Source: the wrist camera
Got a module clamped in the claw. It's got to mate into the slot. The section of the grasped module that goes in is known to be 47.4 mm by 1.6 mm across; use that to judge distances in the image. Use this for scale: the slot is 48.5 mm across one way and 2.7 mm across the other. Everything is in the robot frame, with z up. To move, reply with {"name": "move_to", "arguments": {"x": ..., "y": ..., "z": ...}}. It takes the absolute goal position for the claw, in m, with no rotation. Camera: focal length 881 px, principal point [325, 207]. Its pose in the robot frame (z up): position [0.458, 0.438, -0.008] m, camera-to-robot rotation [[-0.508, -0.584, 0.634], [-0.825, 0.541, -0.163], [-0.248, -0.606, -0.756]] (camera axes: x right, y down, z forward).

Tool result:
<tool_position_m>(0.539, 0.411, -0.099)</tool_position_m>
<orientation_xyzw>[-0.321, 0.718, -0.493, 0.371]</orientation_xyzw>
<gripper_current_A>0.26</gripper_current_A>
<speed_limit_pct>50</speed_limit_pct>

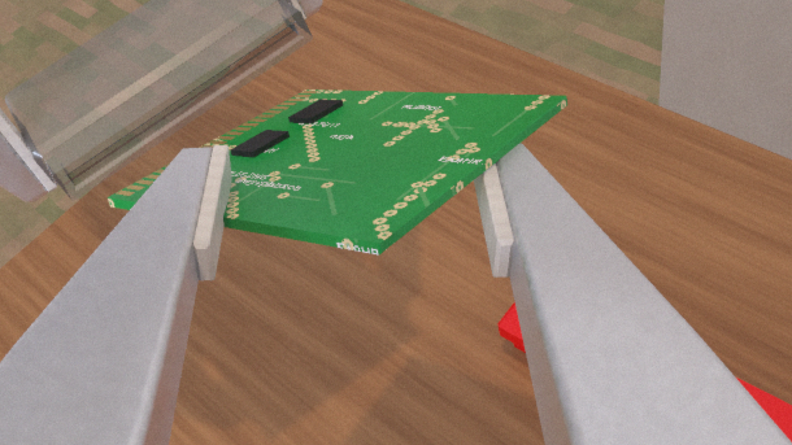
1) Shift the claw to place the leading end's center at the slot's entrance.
{"name": "move_to", "arguments": {"x": 0.551, "y": 0.411, "z": -0.098}}
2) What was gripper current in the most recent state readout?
0.26 A
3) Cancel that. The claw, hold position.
{"name": "move_to", "arguments": {"x": 0.539, "y": 0.411, "z": -0.099}}
